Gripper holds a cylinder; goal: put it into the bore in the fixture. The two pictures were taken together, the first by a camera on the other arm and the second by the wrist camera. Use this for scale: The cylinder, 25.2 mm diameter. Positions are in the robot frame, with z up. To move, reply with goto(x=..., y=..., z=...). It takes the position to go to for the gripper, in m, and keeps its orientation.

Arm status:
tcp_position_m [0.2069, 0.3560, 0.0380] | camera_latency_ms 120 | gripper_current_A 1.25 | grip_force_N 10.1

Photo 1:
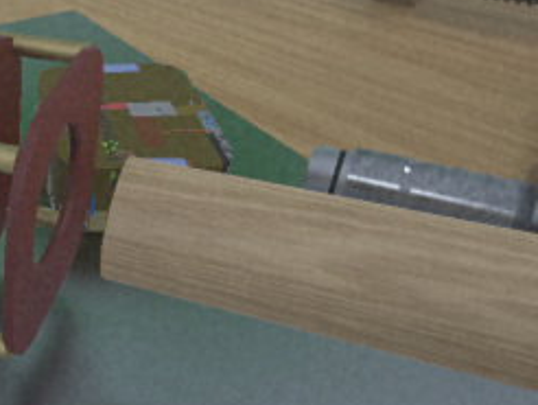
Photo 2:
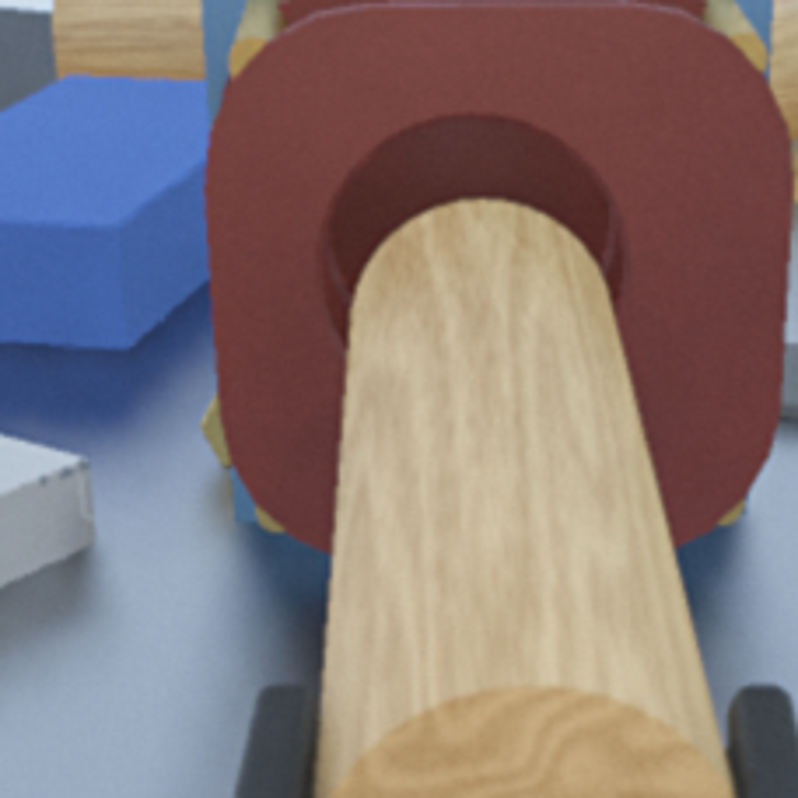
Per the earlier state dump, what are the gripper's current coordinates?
[0.2069, 0.3560, 0.0380]
